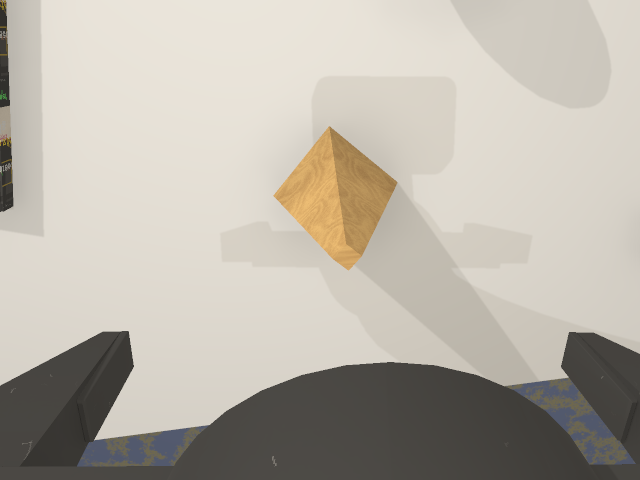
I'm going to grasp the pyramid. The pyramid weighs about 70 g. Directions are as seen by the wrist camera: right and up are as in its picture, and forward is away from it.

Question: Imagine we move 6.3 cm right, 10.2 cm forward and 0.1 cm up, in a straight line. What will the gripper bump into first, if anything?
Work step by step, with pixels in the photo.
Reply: Path of the gripper's tip: (350, 348) to (478, 294)
Height above the table: 19.1 cm to 9.7 cm
Nothing is in the way.
Answer: Nothing
